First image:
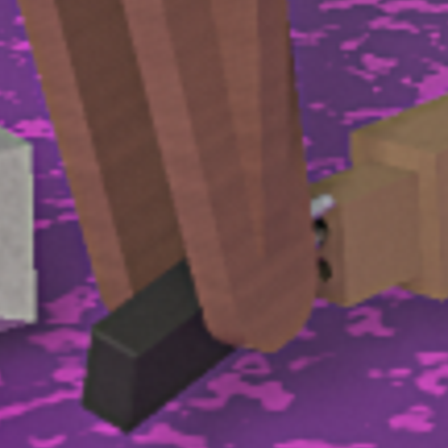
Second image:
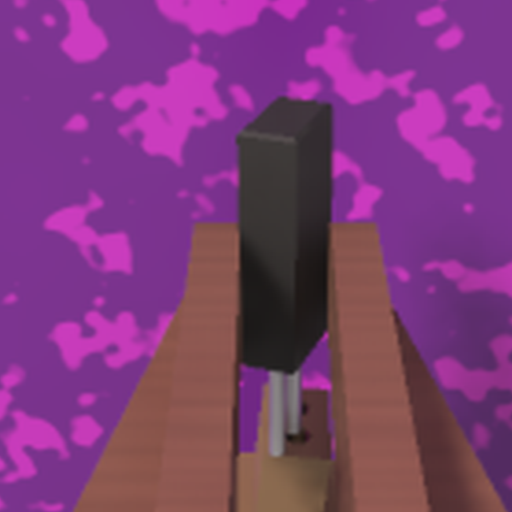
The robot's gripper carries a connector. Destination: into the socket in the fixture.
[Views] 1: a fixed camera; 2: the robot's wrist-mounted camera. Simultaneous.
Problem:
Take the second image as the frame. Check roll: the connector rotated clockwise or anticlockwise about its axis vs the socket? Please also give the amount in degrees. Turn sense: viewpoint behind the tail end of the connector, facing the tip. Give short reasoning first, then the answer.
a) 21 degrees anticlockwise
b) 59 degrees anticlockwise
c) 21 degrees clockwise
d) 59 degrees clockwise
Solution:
Across its tip, its midline runs from (277, 438) to (292, 441)
Matched to the socket, that would run from (276, 440) to (293, 440)
So it's rolled about 21° clockwise
Answer: c
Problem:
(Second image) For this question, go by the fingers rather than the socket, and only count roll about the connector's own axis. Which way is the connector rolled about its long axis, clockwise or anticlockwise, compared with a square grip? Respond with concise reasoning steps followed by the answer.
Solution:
Across its tip, its midline runs from (277, 438) to (292, 441)
Square in the fingers, that would run from (276, 440) to (293, 440)
So it's rolled about 21° clockwise
Answer: clockwise
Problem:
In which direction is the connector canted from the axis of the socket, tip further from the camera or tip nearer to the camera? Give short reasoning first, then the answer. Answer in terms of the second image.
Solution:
If it were straight, the connector would be seen about 51° from end-on
It's seen about 59° from end-on
Its tail end leans 59 - 51 = 8° further from the camera, so its tip points nearer to the camera
Answer: nearer
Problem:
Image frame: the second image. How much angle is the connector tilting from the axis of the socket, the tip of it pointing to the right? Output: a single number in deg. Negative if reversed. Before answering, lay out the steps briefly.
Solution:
Tip at (284, 440)
20 mm back along its center line: (285, 204)
If it were straight, that would be at (314, 225)
The difference has a component of 31.9 px to the left
At about 13.72 px/mm, that's 31.9 / 13.72 = 2.3 mm
Its tail end leans asin(2.3 / 20) = 7° that way, so its tip points to the right
Answer: +7
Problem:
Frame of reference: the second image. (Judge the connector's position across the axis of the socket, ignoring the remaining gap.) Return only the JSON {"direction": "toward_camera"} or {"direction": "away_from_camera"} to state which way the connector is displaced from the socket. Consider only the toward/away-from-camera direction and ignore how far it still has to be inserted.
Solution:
{"direction": "toward_camera"}
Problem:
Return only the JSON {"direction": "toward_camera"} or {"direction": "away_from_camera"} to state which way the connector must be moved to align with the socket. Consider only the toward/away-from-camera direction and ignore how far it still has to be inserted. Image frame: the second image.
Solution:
{"direction": "away_from_camera"}
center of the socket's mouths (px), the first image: (320, 249)
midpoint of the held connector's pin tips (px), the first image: (323, 218)
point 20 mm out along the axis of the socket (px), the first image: (137, 329)
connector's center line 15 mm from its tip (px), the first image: (206, 306)
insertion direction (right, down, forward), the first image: [0.56, -0.28, 0.78]
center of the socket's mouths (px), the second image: (297, 420)
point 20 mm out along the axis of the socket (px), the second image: (327, 209)
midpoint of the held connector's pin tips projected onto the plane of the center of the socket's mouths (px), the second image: (284, 444)
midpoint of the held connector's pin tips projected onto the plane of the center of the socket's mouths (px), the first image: (327, 216)
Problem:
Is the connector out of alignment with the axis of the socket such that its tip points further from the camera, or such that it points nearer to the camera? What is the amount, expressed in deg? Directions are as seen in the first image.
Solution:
further, 1 degree
